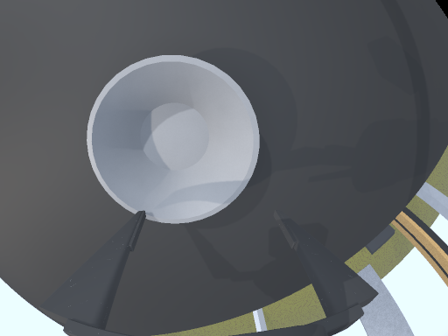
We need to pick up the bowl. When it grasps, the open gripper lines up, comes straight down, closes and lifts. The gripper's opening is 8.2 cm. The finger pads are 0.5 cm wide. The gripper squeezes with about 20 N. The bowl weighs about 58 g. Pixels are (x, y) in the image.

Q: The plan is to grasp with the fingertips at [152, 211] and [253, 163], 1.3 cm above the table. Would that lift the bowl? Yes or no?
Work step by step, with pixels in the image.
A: Way in: clear.
The fingers overlap it by 2.0 cm from their tips.
They meet a corner or a slope.
That's too steep for friction to hold.
Answer: No
